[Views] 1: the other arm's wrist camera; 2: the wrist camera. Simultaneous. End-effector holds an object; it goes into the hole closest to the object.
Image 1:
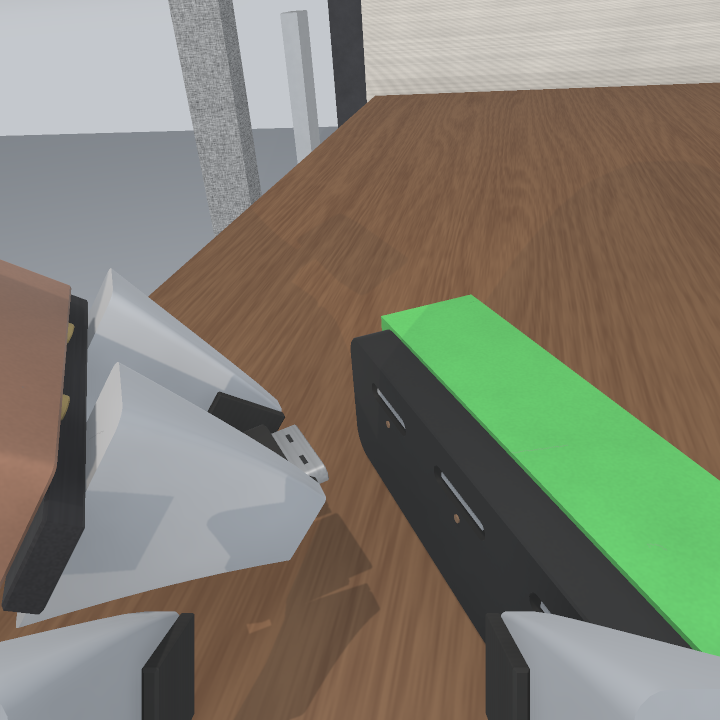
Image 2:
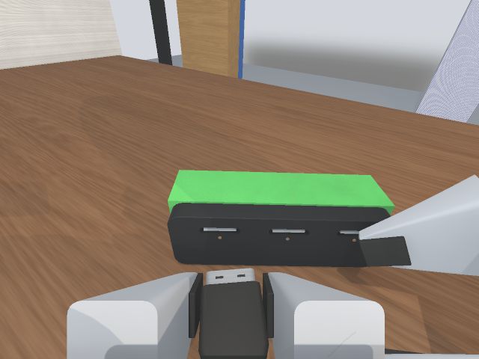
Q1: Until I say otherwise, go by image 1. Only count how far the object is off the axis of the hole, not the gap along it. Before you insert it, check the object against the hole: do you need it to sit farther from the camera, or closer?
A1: Farther
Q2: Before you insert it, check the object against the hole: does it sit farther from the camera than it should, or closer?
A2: Closer
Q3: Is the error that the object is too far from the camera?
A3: No
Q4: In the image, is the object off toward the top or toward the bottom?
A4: Bottom
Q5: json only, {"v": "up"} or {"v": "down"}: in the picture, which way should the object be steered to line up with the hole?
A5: {"v": "up"}
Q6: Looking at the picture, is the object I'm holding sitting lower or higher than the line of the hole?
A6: lower
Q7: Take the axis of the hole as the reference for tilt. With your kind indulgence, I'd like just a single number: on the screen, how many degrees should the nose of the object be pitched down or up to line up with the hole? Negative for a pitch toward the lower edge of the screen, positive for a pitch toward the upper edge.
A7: -6.3°
